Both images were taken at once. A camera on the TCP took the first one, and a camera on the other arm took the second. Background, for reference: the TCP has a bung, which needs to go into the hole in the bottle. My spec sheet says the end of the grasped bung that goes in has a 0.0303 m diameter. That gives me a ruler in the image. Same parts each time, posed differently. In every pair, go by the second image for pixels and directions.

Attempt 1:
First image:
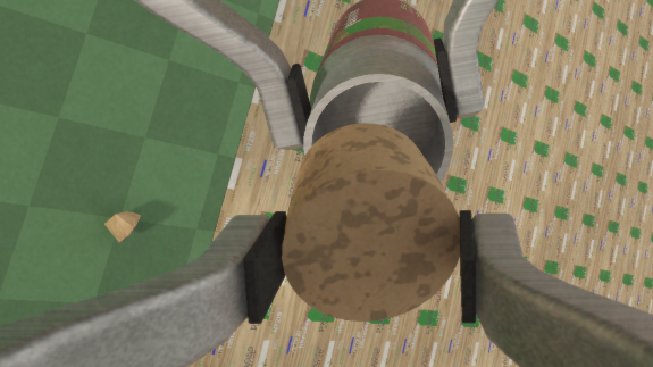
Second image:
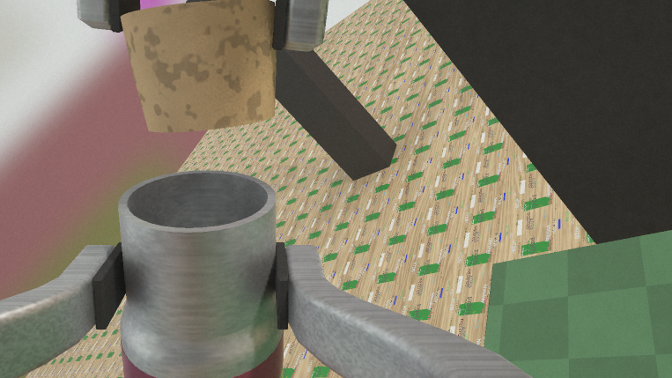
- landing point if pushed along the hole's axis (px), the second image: (214,195)

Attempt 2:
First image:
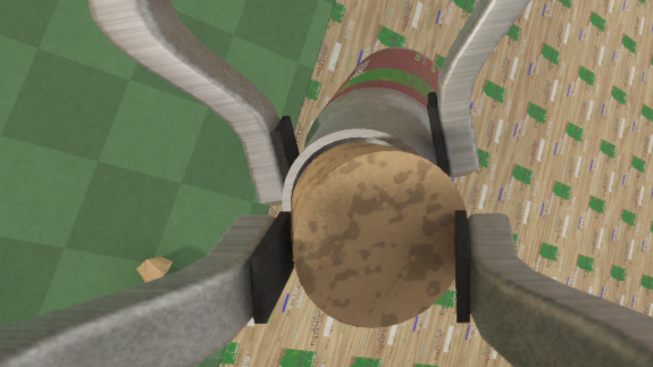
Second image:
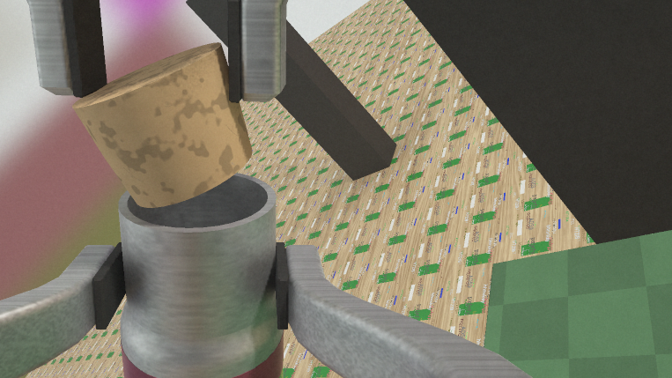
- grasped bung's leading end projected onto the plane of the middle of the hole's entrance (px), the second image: (195,201)

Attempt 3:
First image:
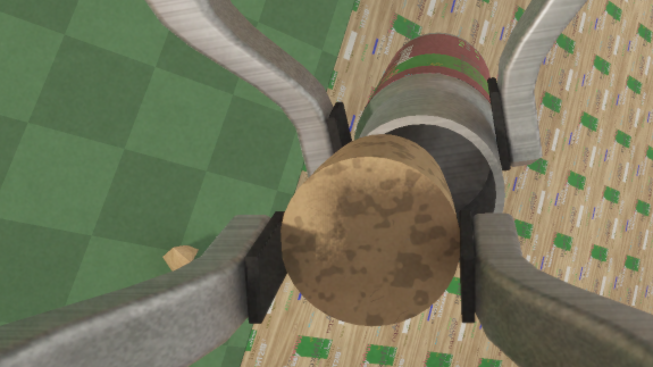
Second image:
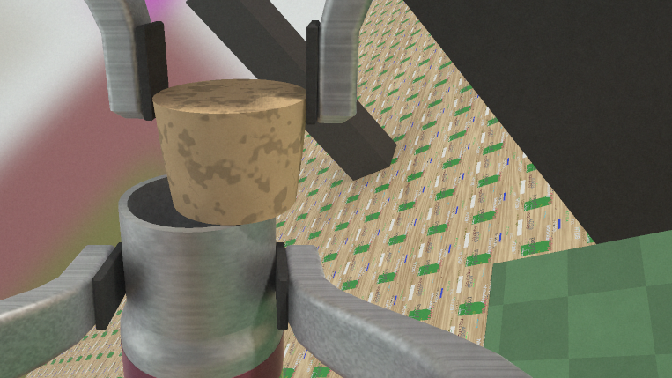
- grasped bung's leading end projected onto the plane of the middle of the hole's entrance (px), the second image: (234,198)

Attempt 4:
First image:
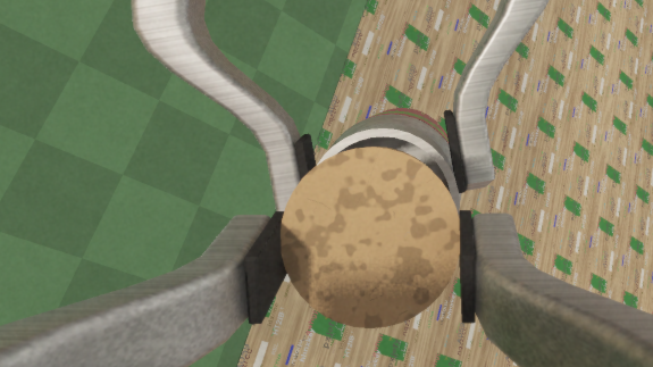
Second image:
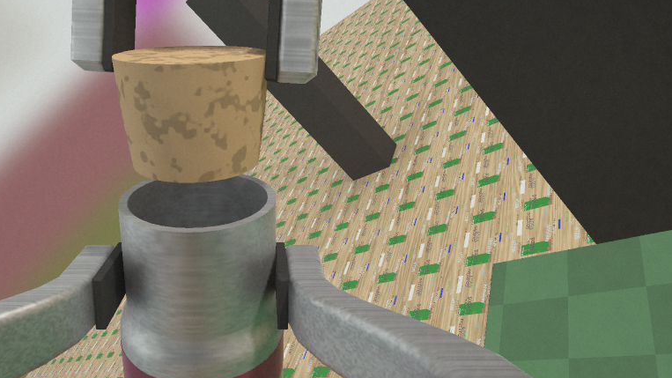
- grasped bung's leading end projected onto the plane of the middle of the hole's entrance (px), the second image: (198,196)
